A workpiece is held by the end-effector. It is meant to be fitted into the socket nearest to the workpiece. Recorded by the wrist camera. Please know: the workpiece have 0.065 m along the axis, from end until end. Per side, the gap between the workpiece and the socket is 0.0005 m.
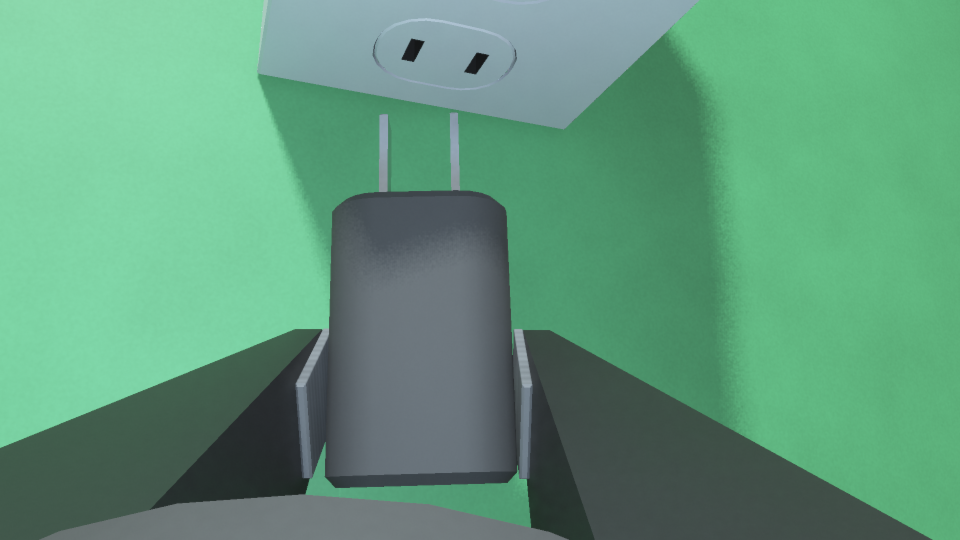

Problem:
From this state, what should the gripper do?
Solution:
Twist the workpiece 20° clockwise, as seen from its back end. Move the workpiece 4 mm right and 1 mm to the near side. Then push it straight in.
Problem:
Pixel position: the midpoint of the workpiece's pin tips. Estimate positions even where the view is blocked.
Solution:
[419, 120]
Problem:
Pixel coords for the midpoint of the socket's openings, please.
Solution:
[445, 57]
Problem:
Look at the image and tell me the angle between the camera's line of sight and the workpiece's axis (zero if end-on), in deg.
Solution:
62°
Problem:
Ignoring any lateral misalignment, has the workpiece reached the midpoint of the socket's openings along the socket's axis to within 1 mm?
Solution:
no
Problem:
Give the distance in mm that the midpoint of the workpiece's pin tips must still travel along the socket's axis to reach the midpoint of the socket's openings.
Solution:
13 mm
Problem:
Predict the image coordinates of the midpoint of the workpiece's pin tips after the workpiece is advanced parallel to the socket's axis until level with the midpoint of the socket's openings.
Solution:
[421, 59]
